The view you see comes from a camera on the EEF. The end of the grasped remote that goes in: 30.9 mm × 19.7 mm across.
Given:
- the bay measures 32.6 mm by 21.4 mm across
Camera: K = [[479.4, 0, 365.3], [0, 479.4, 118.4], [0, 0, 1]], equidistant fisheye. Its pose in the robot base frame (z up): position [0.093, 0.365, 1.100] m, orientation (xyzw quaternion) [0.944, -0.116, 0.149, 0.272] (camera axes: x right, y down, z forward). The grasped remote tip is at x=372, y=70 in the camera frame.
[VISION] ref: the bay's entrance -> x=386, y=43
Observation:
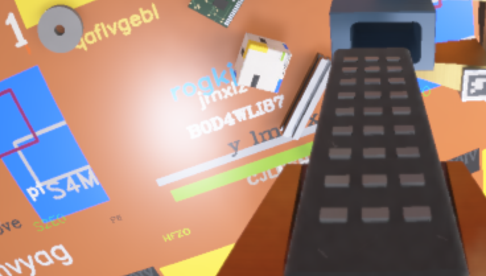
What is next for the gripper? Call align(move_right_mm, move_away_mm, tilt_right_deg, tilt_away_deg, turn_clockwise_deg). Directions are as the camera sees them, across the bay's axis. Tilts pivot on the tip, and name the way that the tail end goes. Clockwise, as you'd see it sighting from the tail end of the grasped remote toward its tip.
align(6.6, -0.7, 0, 7, 0)

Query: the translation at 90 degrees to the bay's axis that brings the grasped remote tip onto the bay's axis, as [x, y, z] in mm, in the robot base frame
[6.2, 0.1, 2.3]

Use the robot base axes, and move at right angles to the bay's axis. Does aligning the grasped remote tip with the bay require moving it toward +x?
Yes

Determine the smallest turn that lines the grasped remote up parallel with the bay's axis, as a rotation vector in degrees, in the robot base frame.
[6, -1, 2]

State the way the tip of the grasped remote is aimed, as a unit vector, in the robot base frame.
[0.33, -0.16, -0.93]

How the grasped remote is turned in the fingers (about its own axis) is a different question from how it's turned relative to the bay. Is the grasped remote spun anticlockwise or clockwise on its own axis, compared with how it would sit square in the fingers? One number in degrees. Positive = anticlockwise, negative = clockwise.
0
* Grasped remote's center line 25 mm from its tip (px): x=372, y=92
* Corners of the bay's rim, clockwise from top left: x=349, y=22, x=422, y=21, x=420, y=64, x=351, y=65
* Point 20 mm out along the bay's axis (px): x=387, y=61
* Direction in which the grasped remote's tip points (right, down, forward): [0.01, -0.41, 0.91]
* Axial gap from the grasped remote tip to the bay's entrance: 0.0268 m
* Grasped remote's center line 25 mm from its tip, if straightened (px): x=372, y=100
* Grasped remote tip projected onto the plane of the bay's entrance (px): x=371, y=45
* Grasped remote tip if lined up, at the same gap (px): x=388, y=68
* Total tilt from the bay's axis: 7°
